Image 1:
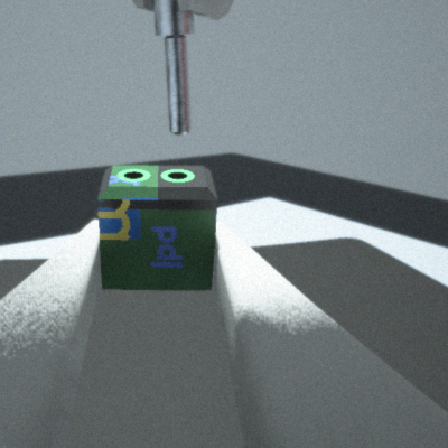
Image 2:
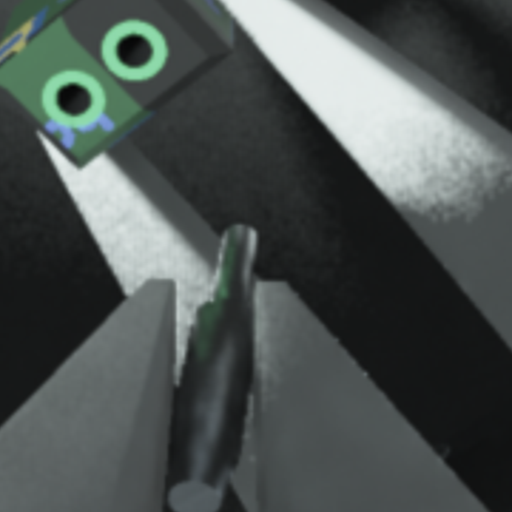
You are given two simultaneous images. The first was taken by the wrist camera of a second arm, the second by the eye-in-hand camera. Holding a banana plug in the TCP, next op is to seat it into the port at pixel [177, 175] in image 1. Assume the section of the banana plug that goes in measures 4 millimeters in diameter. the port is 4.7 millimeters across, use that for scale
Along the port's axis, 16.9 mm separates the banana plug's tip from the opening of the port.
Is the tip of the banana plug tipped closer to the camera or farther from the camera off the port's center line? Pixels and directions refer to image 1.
Closer

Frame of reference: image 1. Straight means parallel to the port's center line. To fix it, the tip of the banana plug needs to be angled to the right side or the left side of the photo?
It needs to be angled to the left side.

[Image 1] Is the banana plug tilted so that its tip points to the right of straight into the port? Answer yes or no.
yes

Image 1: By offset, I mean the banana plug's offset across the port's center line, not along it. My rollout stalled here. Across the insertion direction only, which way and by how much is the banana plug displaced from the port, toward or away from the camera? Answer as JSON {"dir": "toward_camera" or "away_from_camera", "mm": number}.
{"dir": "toward_camera", "mm": 21}

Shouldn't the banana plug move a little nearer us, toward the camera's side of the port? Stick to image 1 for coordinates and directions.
No

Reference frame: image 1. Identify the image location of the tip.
(180, 133)

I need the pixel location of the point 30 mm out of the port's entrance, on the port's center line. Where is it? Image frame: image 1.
(179, 47)

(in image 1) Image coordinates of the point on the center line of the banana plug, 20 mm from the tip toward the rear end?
(174, 23)

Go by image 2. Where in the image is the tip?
(240, 236)

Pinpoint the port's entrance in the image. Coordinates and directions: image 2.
(134, 50)

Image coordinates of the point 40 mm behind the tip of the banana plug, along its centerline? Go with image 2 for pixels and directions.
(200, 463)

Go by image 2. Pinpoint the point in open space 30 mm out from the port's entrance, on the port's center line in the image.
(115, 170)

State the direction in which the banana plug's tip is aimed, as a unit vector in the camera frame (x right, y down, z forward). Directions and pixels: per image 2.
[0.12, -0.43, 0.89]

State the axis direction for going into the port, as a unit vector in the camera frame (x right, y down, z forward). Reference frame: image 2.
[0.02, -0.45, 0.89]

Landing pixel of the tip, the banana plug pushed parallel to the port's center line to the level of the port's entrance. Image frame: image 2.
(239, 166)

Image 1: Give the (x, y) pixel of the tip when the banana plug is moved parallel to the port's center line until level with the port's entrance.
(178, 215)

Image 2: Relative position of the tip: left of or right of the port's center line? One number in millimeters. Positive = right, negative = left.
14

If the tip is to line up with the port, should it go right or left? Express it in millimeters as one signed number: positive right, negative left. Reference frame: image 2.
-14
